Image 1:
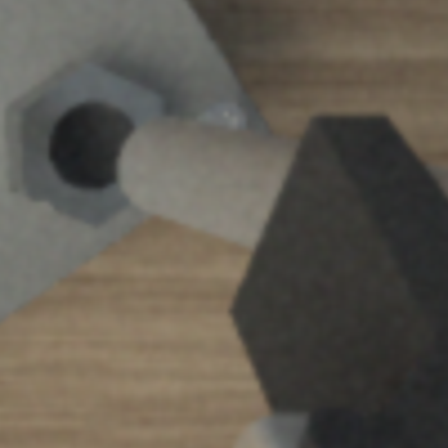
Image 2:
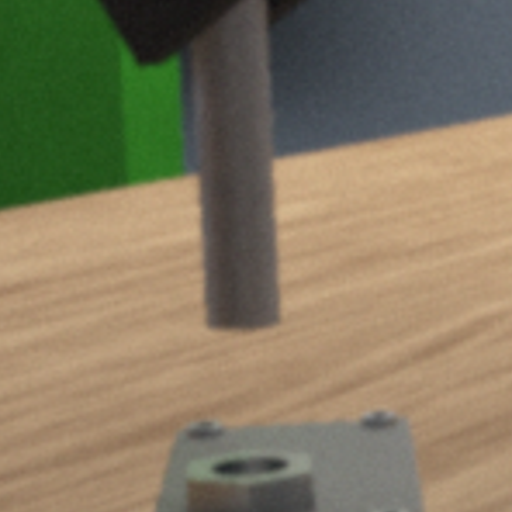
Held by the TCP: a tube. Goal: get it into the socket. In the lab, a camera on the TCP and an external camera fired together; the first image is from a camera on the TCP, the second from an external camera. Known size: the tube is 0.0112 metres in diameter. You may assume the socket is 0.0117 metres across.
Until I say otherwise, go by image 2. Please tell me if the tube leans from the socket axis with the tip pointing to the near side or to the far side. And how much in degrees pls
0 deg
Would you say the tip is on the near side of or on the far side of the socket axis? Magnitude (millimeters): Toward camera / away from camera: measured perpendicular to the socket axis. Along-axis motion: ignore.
0 mm
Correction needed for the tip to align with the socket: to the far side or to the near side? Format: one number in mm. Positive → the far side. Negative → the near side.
0
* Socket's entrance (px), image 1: (93, 145)
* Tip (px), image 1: (166, 165)
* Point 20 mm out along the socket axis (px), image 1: (159, 163)
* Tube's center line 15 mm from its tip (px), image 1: (229, 182)
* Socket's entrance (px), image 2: (250, 466)
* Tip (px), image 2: (243, 323)
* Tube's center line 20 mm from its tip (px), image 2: (237, 192)
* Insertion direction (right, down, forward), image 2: [0.03, 0.99, 0.11]
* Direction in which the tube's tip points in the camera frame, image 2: [0.03, 0.99, 0.11]
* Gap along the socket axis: 22 mm
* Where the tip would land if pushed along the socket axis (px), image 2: (250, 466)
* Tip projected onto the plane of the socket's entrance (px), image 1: (92, 145)
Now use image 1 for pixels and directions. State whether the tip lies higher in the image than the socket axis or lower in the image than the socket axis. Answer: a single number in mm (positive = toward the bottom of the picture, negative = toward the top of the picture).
0
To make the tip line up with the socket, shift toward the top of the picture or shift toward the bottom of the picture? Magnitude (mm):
0 mm
